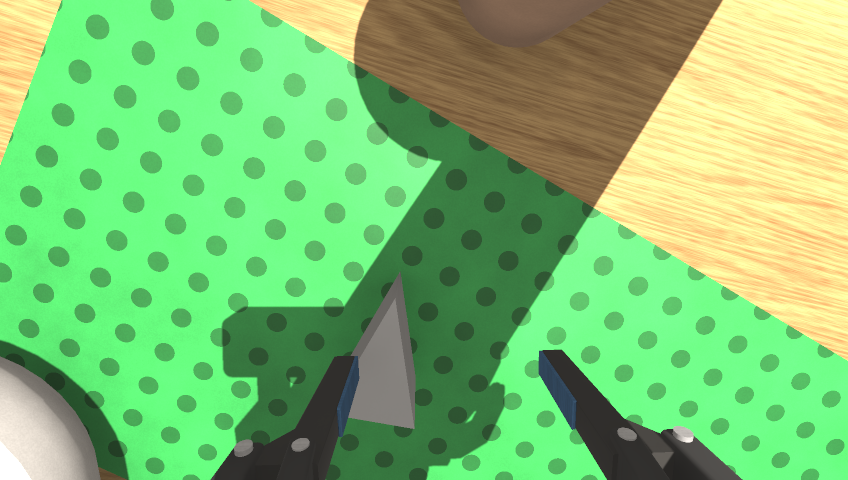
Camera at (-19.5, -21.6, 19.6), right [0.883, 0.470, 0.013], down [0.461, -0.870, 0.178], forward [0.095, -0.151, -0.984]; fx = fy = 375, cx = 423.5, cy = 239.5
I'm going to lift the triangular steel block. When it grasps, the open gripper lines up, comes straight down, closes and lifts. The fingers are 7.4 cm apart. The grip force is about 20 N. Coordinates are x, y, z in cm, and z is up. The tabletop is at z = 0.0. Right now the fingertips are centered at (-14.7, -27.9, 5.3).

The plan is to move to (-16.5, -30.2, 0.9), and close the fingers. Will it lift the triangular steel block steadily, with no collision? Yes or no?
Yes

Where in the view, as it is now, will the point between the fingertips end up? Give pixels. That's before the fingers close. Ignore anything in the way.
(392, 344)

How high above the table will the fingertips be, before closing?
0.9 cm

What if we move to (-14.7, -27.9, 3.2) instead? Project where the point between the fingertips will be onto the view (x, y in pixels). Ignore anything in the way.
(445, 341)

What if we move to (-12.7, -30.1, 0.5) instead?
(455, 370)

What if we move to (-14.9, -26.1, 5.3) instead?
(466, 326)

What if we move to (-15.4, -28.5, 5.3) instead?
(428, 369)
